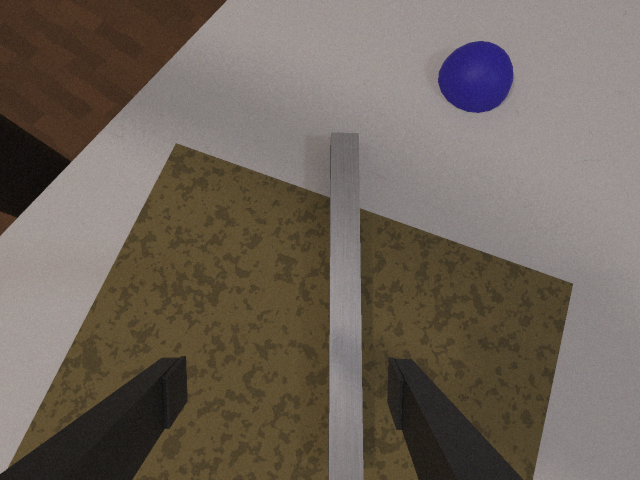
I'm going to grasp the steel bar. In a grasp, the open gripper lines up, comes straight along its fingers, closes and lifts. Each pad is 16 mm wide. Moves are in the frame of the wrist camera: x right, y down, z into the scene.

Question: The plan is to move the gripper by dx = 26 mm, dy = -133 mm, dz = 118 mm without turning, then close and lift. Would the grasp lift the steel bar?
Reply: No.
